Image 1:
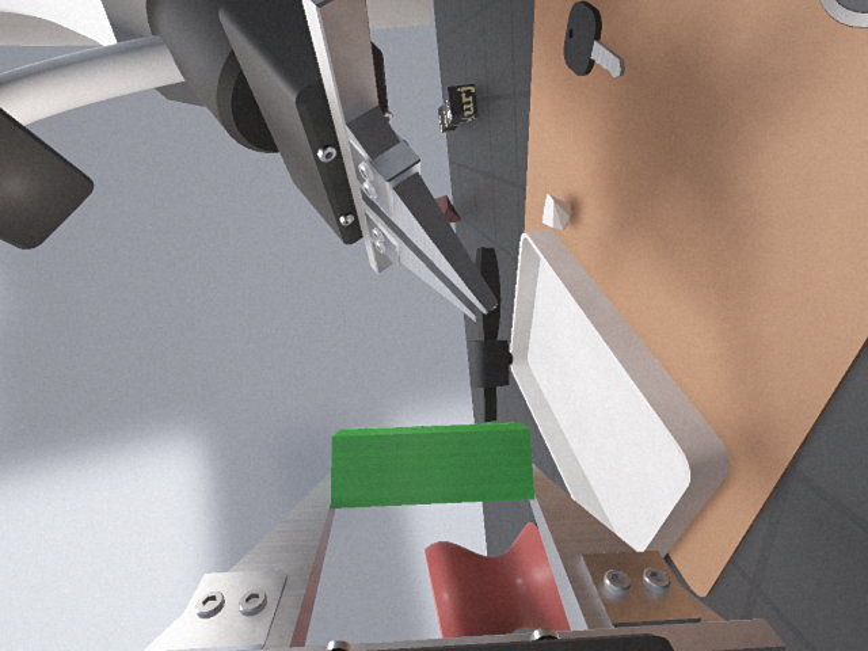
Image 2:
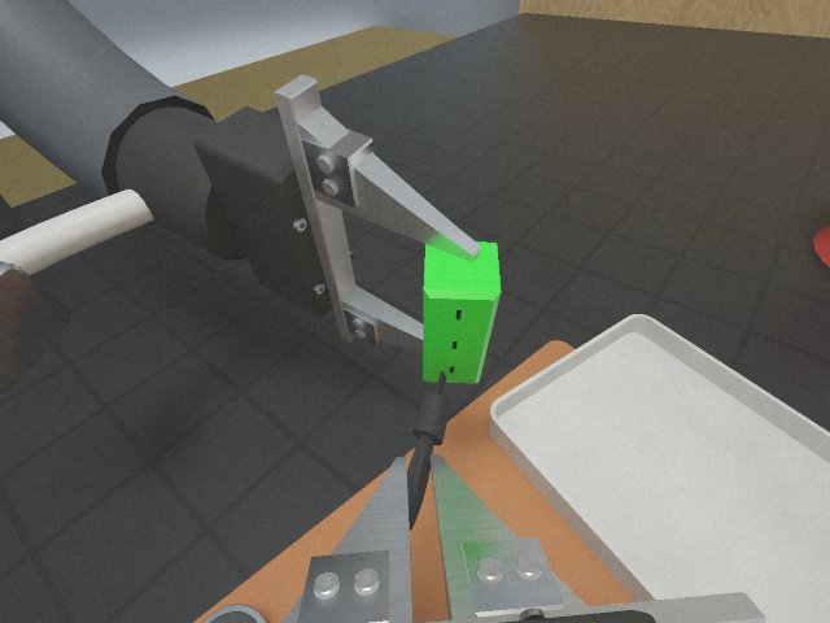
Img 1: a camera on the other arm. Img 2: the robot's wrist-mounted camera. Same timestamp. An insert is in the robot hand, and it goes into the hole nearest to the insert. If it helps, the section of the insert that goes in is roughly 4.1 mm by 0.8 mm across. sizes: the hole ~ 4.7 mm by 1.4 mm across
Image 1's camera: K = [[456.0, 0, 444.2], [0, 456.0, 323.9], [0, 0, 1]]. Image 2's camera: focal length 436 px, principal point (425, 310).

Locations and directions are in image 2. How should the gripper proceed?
Tilt the insert's tail end 12° right, pivoting on its tip. Turn it 24° clockwise, as seen from its tail end. Shift the insert 3 mm right and 2 mm towards the camera. Then slide it straight in.
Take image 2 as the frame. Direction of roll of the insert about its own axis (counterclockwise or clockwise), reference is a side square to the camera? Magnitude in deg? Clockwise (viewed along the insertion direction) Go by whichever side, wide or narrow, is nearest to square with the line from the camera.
Can't tell exactly from this view: somewhere between 16° clockwise and 34° counterclockwise. I'd look again from closer, or from another side.
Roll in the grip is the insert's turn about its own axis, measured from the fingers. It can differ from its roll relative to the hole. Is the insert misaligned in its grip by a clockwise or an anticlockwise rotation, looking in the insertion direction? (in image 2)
Anticlockwise
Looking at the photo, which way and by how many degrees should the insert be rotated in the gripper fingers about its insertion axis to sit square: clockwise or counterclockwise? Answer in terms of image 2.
clockwise, 24°
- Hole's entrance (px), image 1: (483, 424)
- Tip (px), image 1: (490, 421)
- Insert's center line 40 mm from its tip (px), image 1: (486, 282)
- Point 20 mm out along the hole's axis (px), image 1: (479, 356)
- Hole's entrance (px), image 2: (451, 370)
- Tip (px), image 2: (443, 374)
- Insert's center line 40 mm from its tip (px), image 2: (413, 491)
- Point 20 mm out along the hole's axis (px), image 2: (451, 426)
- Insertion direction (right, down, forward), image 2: [0.03, -0.81, 0.58]
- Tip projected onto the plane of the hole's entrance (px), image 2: (443, 372)
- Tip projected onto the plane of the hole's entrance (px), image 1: (490, 423)
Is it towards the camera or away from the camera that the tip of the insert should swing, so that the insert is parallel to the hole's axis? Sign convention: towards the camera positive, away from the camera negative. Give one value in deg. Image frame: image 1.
12
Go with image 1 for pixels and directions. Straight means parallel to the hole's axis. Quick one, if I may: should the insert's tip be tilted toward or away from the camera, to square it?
Toward
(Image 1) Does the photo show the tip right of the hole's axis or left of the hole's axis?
Right
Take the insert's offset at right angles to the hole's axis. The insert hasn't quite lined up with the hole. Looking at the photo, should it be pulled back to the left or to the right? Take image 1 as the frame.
It should be pulled back to the left.
